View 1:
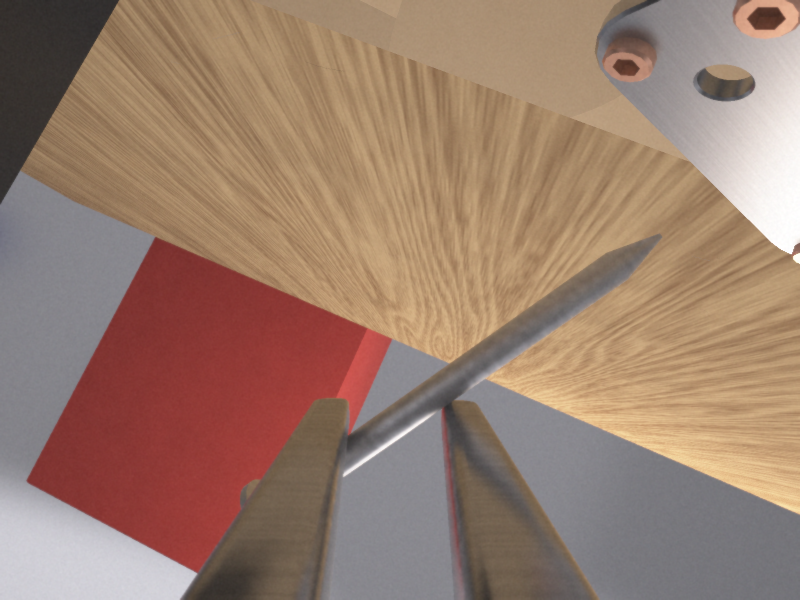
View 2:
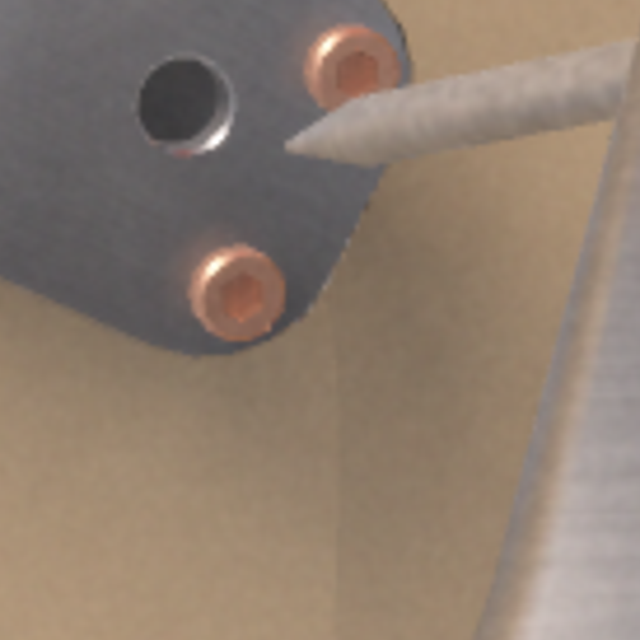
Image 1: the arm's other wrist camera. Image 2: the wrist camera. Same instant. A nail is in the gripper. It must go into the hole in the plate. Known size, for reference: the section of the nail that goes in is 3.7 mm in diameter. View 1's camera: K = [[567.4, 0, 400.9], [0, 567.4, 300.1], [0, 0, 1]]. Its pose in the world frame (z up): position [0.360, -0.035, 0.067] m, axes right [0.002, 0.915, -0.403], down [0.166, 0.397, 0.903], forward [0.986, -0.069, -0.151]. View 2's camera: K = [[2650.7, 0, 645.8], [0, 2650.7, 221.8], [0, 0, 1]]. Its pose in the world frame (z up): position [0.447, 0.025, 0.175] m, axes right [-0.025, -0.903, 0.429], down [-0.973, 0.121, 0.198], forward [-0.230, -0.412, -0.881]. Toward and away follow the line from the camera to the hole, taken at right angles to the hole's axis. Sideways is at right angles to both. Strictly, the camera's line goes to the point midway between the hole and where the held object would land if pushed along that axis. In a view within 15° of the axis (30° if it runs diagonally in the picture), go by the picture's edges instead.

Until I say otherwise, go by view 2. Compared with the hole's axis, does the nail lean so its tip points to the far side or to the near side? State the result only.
Near side
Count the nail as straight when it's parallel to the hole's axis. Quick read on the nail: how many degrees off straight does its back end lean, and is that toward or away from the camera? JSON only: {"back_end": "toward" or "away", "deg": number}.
{"back_end": "away", "deg": 19}
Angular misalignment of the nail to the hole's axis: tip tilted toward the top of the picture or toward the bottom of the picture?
Down
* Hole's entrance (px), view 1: (723, 83)
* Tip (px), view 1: (660, 235)
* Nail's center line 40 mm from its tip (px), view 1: (365, 442)
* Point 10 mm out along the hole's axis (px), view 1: (693, 162)
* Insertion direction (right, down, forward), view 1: [0.40, -0.90, 0.15]
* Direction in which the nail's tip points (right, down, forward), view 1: [0.80, -0.59, -0.15]
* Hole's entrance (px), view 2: (185, 105)
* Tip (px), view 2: (287, 147)
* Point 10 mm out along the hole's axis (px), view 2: (234, 133)
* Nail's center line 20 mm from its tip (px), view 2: (584, 87)
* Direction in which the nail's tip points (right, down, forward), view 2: [-0.81, 0.13, 0.58]
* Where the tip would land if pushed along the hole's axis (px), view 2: (189, 92)
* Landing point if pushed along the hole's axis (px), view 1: (717, 86)
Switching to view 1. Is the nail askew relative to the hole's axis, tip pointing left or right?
Right
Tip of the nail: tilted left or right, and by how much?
Right by 34°
